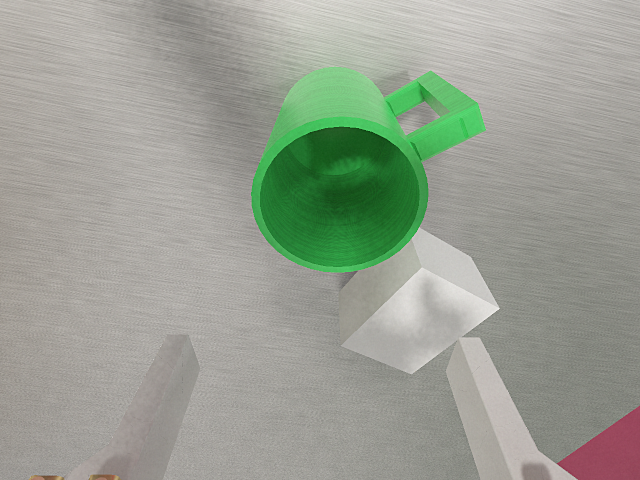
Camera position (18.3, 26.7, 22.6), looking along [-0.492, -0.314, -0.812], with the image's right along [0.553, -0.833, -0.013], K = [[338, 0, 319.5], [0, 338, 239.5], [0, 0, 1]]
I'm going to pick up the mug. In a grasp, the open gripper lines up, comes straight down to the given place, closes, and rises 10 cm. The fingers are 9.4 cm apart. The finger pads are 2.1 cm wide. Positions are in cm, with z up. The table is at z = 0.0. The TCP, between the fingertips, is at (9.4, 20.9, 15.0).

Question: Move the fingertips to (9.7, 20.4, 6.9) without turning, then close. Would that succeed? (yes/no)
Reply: no

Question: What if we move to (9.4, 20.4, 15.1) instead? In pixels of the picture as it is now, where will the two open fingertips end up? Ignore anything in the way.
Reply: (206, 361) and (462, 364)

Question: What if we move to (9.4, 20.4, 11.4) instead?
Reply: (229, 290) and (435, 292)

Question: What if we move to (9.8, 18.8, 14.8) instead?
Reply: (249, 364) and (494, 367)

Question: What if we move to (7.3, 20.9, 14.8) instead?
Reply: (175, 377) and (409, 380)
